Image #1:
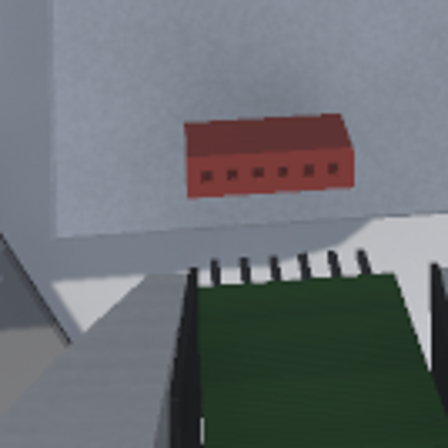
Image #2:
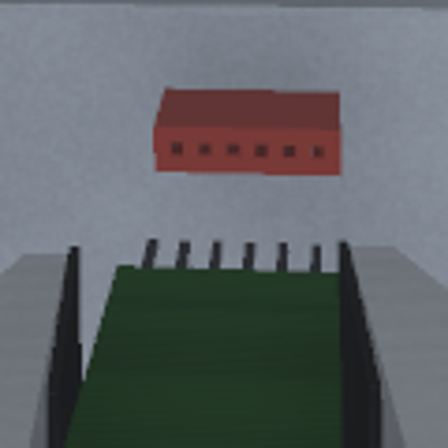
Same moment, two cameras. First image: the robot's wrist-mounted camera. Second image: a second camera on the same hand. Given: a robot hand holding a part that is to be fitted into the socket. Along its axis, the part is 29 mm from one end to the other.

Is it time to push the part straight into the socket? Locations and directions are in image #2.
Yes. It's lined up and straight, so push it straight in.
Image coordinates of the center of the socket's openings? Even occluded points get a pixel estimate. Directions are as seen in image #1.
(270, 172)
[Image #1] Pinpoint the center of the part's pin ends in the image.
(287, 258)
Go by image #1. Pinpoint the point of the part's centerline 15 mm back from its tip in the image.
(307, 357)
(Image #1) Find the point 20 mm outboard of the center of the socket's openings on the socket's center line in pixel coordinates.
(291, 273)
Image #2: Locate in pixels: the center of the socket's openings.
(246, 151)
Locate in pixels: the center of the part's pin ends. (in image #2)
(234, 246)
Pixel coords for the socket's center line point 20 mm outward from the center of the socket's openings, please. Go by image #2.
(231, 262)
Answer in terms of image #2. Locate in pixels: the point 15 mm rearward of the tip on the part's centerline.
(219, 355)
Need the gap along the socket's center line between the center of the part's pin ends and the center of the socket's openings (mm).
17.4
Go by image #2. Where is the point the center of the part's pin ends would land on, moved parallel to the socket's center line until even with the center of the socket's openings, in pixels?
(247, 151)
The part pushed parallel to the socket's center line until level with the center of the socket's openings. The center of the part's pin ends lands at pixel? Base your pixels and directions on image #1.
(270, 172)
